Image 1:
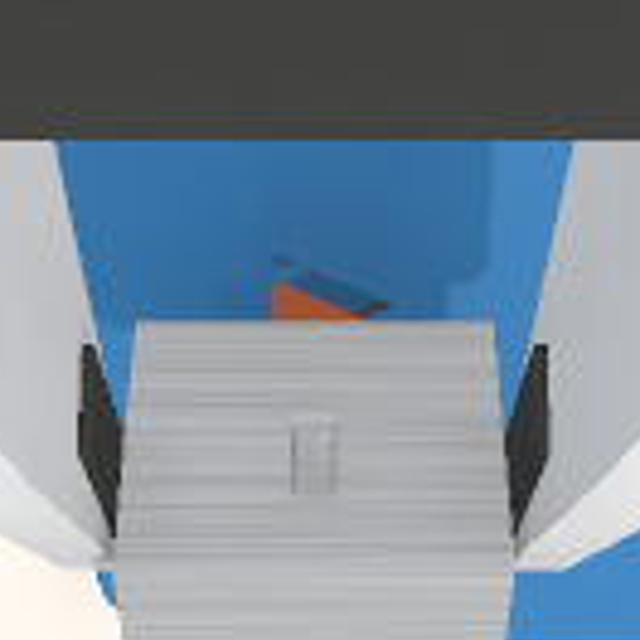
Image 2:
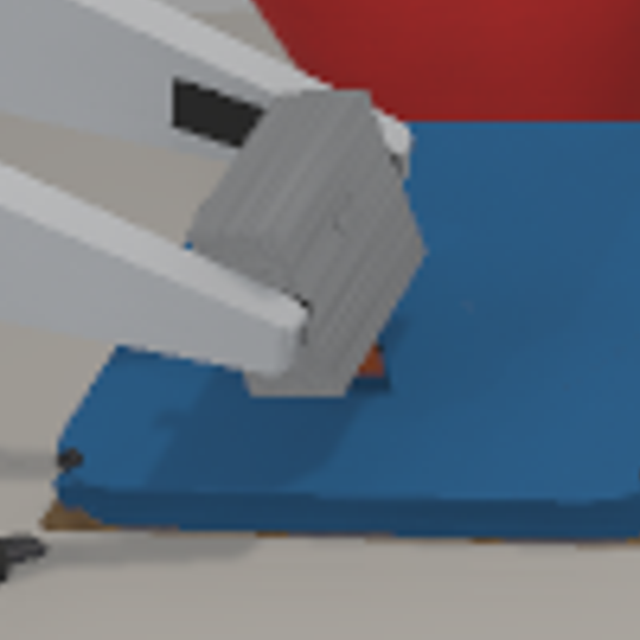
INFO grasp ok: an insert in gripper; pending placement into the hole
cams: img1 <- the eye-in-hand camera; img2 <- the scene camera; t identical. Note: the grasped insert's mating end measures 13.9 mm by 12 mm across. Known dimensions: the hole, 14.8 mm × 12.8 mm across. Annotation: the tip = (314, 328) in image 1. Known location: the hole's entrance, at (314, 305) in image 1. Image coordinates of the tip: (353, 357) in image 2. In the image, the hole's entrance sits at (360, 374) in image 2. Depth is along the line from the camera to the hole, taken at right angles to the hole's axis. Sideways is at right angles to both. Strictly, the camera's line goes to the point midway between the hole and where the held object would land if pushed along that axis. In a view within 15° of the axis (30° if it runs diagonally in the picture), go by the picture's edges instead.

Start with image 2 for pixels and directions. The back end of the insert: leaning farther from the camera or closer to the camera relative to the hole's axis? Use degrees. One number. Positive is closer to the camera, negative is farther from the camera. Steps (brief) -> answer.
If it were straight, the insert would be seen about 56° from end-on
It's seen about 56° from end-on
Its back end leans 56 - 56 = 0°
Answer: 0
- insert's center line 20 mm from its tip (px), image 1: (314, 471)
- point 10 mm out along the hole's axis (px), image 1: (314, 373)
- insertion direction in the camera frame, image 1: [0.00, -0.78, 0.63]
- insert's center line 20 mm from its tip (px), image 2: (314, 255)
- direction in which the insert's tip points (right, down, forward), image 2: [0.18, 0.75, 0.64]
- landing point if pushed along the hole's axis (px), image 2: (360, 374)
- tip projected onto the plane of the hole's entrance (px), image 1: (314, 305)
